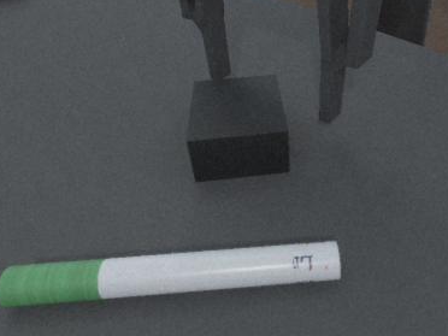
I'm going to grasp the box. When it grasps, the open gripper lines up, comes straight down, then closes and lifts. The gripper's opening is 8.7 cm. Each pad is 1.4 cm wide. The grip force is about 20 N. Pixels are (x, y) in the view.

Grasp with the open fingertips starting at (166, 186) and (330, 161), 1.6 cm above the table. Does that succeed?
No
